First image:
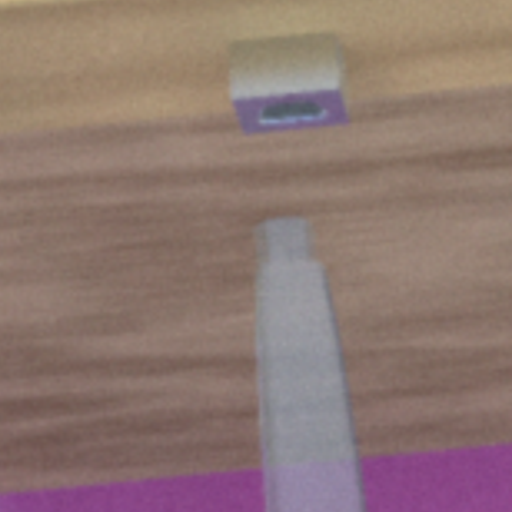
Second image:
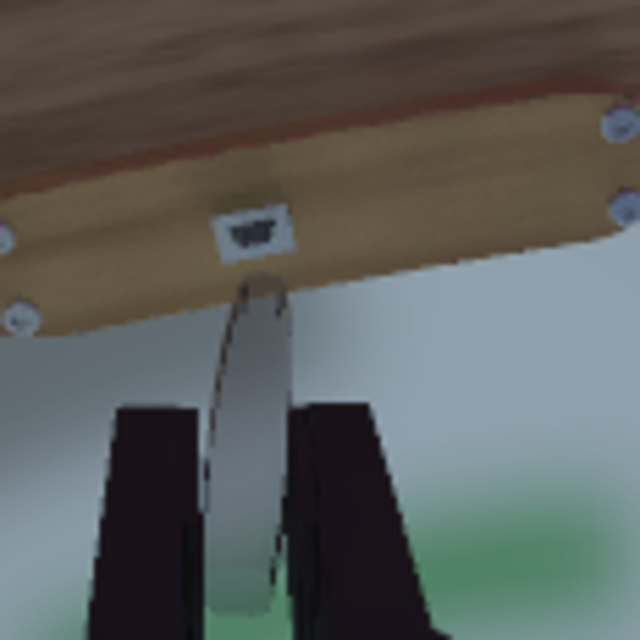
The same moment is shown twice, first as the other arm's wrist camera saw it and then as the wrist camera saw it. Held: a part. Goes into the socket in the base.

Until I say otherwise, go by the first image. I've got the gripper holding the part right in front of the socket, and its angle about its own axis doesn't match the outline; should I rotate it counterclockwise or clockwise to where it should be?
Rotate it 13° counterclockwise.
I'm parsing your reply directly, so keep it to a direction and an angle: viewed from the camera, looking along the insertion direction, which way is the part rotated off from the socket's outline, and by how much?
clockwise 13°
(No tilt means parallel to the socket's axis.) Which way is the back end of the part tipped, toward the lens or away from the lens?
Away from the lens
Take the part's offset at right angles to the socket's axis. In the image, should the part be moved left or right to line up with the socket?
Right
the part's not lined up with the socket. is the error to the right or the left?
to the left
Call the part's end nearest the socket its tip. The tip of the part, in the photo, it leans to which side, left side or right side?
left
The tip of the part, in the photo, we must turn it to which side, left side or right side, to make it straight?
right
